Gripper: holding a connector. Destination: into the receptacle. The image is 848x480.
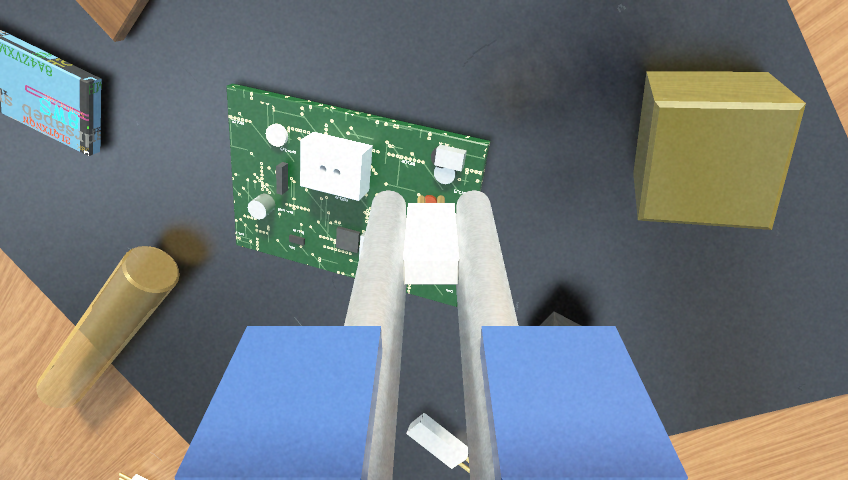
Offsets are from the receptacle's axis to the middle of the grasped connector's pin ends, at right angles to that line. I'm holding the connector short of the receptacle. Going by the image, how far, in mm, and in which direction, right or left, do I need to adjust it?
45.1 mm, left
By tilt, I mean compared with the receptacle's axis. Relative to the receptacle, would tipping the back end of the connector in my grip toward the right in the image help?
No
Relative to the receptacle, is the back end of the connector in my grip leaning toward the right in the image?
Yes
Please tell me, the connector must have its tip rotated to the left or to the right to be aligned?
To the right.
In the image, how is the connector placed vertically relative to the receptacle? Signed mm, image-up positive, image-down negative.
+9.5 mm
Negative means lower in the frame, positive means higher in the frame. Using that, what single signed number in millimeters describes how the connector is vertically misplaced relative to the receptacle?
+9.5 mm
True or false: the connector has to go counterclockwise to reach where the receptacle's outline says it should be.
False.
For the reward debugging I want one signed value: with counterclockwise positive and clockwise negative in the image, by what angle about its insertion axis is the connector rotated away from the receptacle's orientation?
7.7°
